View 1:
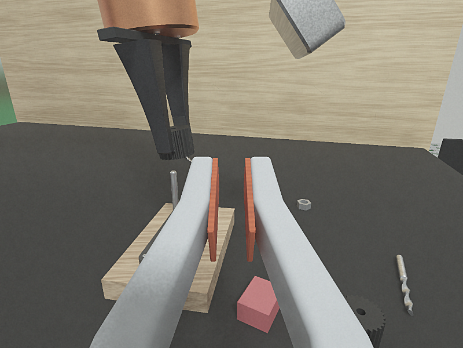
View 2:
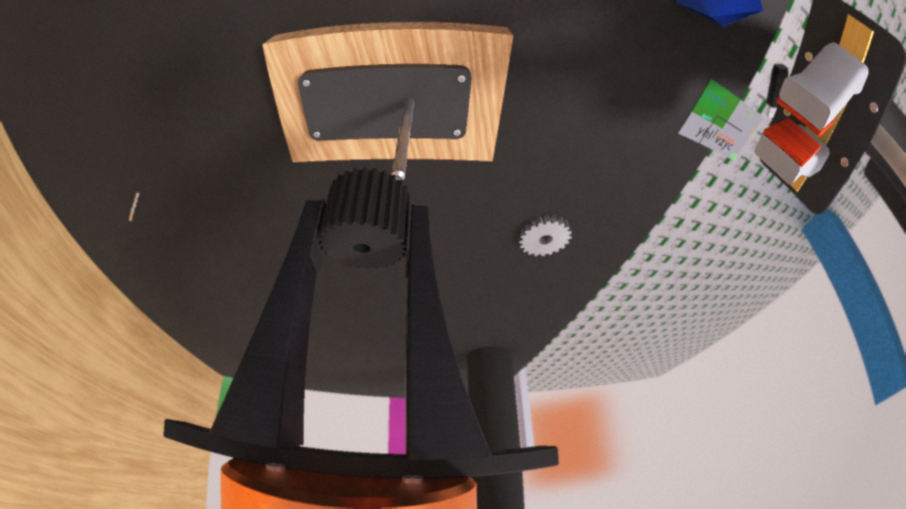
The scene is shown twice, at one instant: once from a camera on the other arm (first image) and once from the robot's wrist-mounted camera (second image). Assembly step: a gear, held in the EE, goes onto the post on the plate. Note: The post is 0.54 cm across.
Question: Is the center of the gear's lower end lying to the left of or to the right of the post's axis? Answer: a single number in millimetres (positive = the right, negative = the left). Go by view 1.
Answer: 4.5
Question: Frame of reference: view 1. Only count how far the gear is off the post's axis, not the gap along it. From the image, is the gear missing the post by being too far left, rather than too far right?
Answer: No
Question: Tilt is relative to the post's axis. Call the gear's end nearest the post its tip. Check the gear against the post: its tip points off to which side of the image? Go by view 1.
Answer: Right
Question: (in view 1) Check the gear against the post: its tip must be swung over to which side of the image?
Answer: Left
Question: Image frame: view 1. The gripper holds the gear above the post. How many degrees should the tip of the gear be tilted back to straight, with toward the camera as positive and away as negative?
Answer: -2°
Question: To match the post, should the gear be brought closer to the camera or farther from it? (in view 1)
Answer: Closer
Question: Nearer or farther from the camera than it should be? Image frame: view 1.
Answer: farther
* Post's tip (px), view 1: (173, 171)
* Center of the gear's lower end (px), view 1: (177, 154)
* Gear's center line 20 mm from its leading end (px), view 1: (173, 131)
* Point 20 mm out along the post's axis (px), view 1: (171, 148)
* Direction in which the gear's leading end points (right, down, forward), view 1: [0.12, 0.93, 0.34]
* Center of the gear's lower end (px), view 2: (369, 195)
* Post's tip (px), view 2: (397, 178)
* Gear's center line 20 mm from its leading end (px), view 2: (362, 241)
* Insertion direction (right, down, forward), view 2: [-0.03, -0.80, 0.61]
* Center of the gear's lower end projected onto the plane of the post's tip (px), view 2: (373, 176)
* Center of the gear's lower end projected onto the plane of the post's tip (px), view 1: (178, 167)
